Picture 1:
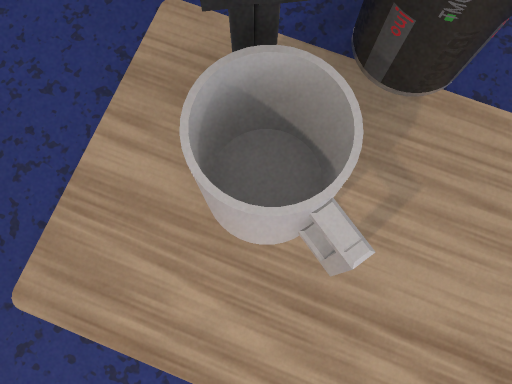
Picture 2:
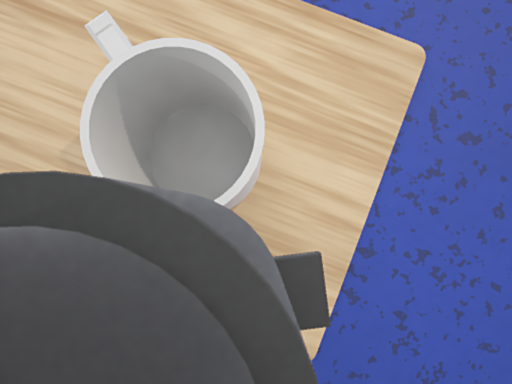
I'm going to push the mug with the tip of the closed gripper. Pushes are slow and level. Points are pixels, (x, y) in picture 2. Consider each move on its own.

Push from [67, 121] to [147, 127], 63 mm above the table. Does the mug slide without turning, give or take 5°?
Yes.

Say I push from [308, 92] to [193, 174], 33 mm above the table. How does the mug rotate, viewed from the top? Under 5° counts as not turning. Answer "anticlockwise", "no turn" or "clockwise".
clockwise

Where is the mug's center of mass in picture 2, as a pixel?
[186, 138]
